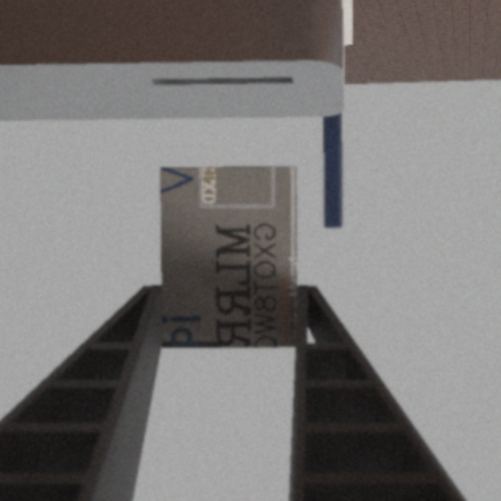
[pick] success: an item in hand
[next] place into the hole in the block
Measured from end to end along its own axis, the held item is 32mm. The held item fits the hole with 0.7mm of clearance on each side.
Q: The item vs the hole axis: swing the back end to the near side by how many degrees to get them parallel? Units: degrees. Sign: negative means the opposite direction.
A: 8
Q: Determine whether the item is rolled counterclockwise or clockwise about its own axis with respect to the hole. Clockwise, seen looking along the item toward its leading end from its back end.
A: clockwise
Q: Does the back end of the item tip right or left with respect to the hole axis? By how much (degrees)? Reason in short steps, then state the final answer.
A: Leading end at (228, 166)
30 mm back along its center line: (230, 336)
If it were straight, that would be at (227, 336)
The difference has a component of 3.3 px right
At about 5.72 px/mm, that's 3.3 / 5.72 = 0.6 mm
Its back end leans asin(0.6 / 30) = 1° that way, so its leading end points left
=> 1° right
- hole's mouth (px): (222, 81)
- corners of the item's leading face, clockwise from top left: (159, 166), (296, 166), (296, 167), (161, 167)
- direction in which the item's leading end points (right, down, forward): [-0.01, -1.00, -0.03]
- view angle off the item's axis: 85°
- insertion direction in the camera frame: [0.00, -0.99, 0.10]
